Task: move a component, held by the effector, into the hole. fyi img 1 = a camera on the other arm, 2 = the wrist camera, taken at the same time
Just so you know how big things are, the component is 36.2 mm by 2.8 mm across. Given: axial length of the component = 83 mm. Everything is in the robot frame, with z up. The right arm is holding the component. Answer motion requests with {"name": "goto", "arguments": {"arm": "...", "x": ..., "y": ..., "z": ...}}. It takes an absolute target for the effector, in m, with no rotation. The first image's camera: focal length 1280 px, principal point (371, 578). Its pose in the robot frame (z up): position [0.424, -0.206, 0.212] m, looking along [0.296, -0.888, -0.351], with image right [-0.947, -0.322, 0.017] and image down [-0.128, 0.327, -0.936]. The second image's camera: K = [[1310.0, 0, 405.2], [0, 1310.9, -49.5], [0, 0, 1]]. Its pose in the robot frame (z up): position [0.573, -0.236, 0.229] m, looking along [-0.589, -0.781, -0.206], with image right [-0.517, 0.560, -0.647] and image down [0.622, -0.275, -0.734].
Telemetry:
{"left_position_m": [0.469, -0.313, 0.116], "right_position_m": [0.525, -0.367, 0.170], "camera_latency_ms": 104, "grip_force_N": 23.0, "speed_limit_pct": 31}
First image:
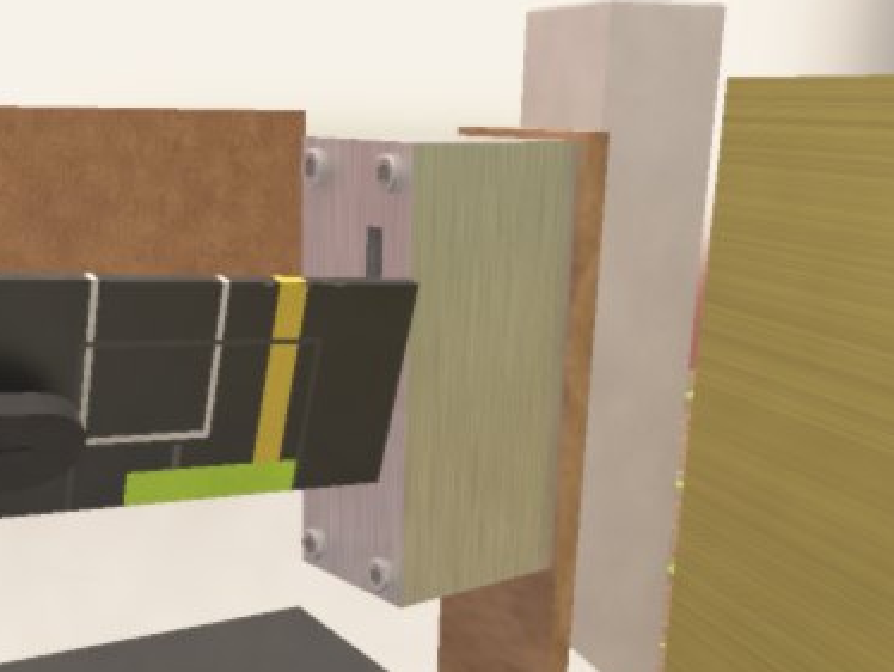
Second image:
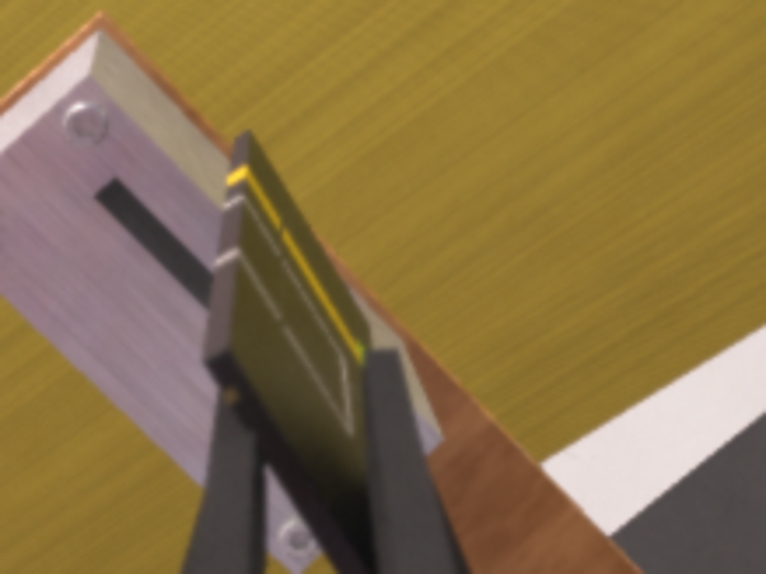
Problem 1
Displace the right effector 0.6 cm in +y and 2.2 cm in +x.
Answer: {"name": "goto", "arguments": {"arm": "right", "x": 0.547, "y": -0.361, "z": 0.170}}
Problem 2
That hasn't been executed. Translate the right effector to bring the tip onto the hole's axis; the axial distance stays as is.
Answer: {"name": "goto", "arguments": {"arm": "right", "x": 0.541, "y": -0.377, "z": 0.175}}
